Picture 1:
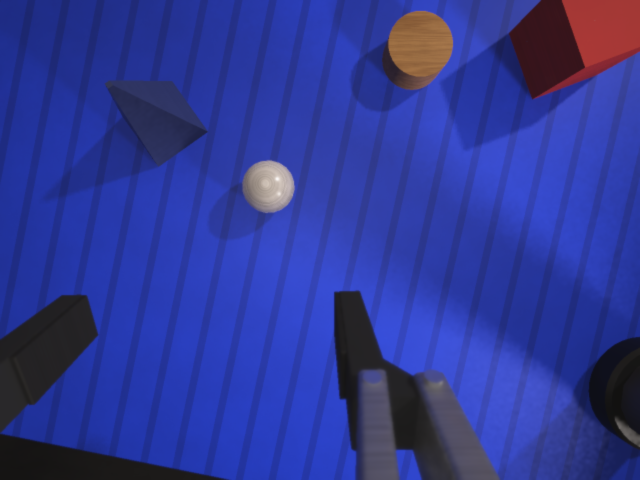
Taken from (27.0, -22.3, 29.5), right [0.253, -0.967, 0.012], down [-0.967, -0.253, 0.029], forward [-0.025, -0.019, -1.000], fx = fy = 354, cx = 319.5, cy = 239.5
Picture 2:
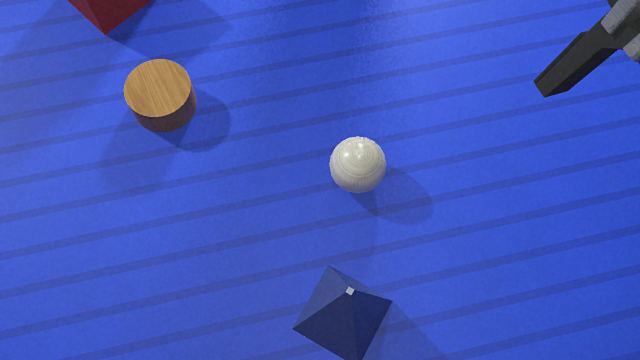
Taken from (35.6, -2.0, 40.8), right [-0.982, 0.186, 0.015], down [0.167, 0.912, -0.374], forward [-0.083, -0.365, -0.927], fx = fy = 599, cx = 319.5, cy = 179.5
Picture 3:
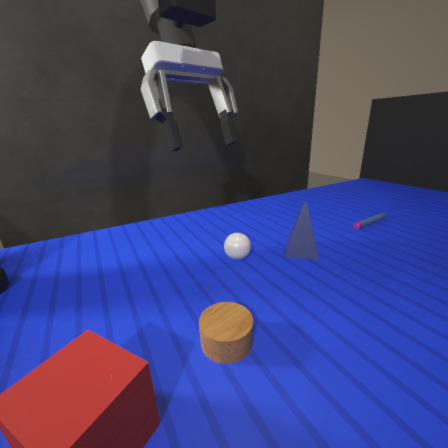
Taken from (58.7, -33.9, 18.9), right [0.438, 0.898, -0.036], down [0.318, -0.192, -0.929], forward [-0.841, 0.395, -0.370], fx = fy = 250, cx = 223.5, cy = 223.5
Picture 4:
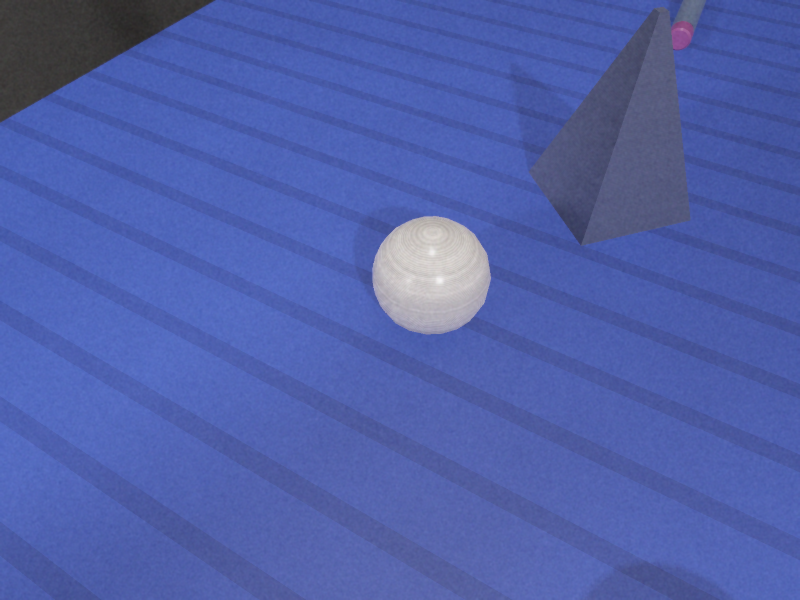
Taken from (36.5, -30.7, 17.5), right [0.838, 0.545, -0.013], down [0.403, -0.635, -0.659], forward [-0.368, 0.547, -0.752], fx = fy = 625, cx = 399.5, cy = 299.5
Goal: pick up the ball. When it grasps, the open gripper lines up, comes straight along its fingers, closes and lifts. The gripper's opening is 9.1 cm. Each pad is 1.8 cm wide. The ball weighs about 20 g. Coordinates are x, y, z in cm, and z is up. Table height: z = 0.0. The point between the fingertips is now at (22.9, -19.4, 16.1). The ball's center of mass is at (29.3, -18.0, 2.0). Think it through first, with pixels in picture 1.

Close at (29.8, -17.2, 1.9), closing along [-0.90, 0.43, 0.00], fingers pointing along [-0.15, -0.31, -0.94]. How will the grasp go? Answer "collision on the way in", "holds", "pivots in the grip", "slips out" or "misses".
Open fingertips: (222, 222) and (298, 132)
Their height above the table: 1.9 cm
Way in: clear.
The fingers overlap it by 1.7 cm from their tips.
Width at the pads: 3.8 cm
Once gripped, the pads press on it about 15° from head-on.
Weight: about 20 g
Center of mass: (268, 186)
The pads can hold that.
Answer: holds
